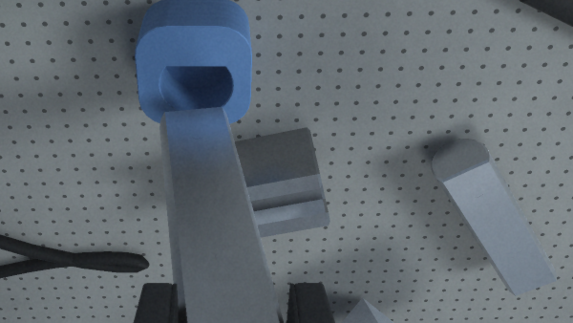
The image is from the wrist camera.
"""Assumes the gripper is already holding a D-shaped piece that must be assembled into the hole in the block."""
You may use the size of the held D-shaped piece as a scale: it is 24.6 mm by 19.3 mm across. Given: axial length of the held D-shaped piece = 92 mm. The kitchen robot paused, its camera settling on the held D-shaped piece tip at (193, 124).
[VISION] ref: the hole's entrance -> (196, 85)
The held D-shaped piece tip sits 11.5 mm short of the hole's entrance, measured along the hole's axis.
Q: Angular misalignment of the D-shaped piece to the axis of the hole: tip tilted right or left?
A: left
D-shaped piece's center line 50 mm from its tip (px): (213, 232)
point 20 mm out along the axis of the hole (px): (193, 118)
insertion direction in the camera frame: [0.00, -0.50, 0.87]
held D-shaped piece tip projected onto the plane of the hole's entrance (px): (195, 105)
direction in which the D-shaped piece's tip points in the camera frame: [-0.15, -0.48, 0.86]
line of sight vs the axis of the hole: 34 deg
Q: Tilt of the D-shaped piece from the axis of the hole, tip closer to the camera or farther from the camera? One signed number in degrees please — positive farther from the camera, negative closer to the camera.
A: 1
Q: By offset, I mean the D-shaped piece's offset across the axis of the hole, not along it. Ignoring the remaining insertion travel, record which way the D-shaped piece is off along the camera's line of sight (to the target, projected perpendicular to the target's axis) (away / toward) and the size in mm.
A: Away, 8.8 mm
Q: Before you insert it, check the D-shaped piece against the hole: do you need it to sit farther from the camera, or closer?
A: Closer
